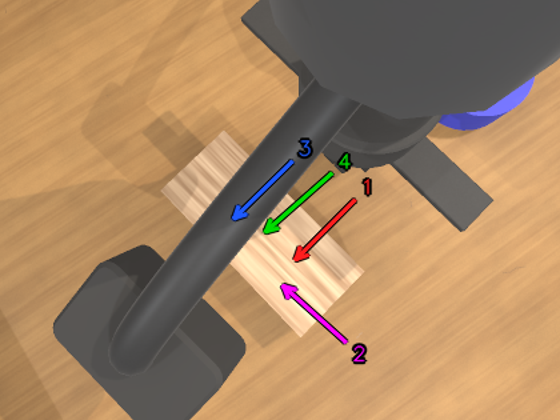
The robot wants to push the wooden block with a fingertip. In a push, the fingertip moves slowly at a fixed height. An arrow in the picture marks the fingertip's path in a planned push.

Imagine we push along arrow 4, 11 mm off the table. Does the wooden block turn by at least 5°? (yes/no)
no
